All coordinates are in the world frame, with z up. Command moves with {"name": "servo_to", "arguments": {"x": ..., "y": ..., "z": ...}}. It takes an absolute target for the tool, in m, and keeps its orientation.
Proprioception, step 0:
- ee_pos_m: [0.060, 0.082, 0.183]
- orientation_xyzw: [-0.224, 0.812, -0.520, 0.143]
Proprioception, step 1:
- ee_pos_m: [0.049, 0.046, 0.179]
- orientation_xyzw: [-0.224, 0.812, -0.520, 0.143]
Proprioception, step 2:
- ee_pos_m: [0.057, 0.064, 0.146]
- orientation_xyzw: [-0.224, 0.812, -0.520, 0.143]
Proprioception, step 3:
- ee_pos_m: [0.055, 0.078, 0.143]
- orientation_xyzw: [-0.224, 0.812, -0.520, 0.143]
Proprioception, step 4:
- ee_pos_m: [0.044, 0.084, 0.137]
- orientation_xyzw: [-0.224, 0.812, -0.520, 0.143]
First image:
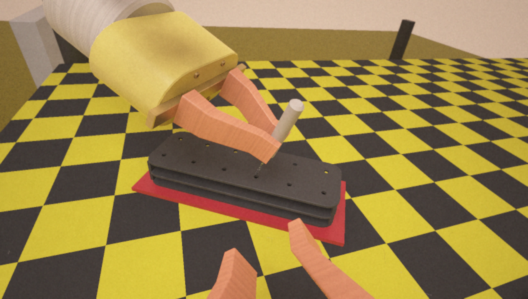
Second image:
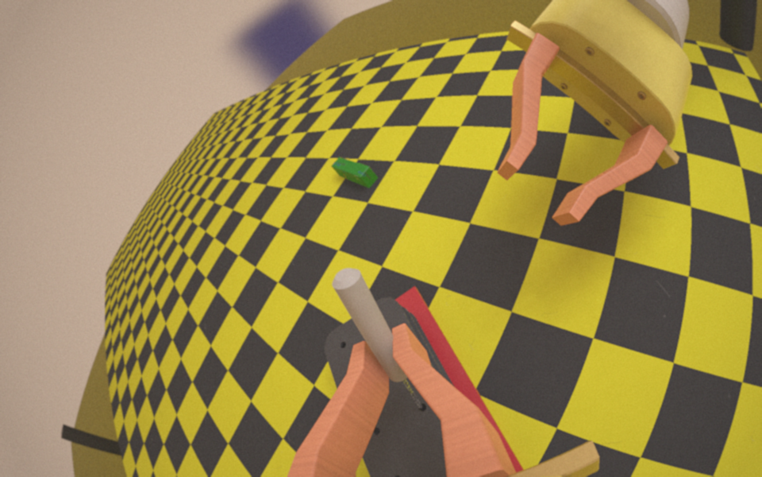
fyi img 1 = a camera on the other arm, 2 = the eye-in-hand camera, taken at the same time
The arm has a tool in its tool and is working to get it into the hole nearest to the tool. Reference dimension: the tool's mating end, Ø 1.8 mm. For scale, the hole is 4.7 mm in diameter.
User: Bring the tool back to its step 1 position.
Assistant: {"name": "servo_to", "arguments": {"x": 0.049, "y": 0.046, "z": 0.179}}
